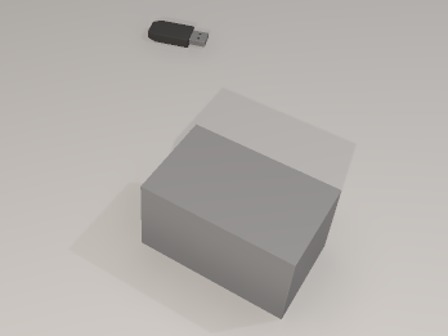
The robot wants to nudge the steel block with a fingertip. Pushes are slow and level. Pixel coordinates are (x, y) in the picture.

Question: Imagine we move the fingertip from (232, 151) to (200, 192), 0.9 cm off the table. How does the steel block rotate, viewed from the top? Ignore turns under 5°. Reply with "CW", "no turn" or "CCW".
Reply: CCW

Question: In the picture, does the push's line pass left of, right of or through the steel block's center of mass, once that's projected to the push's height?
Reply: Left of it

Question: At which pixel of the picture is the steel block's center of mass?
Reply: (236, 217)

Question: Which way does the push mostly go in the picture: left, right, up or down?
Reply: down
